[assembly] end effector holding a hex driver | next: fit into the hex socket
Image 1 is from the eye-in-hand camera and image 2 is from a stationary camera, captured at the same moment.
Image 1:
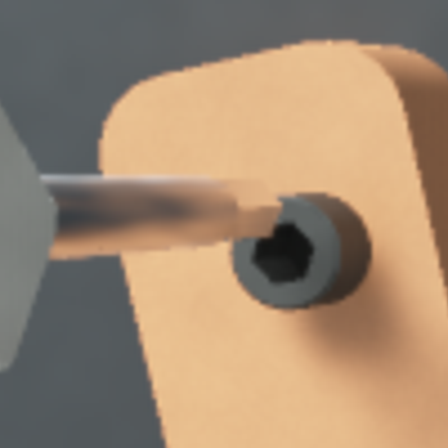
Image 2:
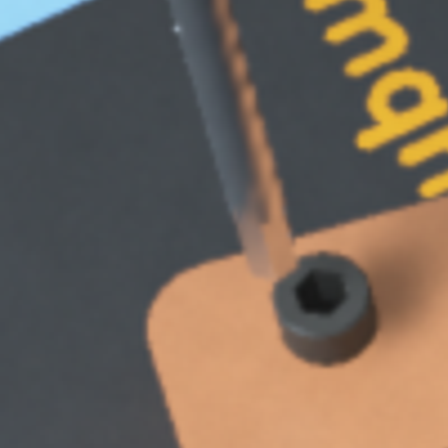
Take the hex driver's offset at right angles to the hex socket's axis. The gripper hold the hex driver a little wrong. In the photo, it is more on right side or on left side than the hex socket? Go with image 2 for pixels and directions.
Left side
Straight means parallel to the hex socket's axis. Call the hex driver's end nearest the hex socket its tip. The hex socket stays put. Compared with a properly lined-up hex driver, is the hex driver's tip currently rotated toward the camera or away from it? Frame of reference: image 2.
The tip is rotated 6° toward the camera.
